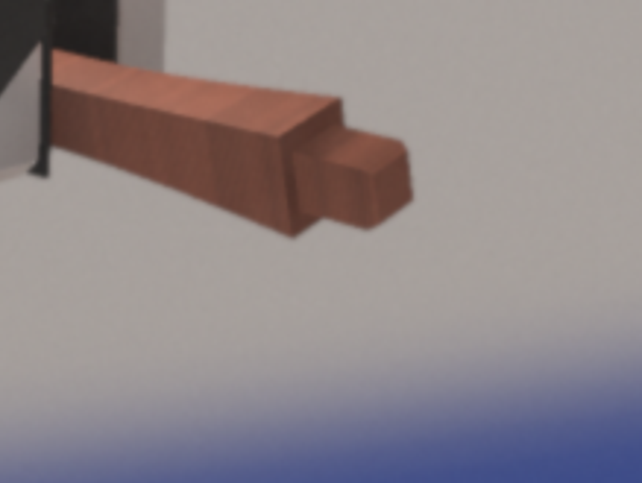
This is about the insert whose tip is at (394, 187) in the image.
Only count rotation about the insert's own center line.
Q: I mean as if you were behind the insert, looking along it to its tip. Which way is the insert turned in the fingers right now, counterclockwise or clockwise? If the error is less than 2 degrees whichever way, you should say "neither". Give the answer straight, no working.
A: Clockwise
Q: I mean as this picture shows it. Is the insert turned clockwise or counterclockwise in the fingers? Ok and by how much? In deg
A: 14 degrees counterclockwise
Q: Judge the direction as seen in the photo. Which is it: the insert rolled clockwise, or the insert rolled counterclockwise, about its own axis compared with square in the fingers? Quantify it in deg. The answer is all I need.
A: 14 degrees counterclockwise
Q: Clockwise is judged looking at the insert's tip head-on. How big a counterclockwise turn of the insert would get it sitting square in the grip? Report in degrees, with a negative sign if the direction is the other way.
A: -14
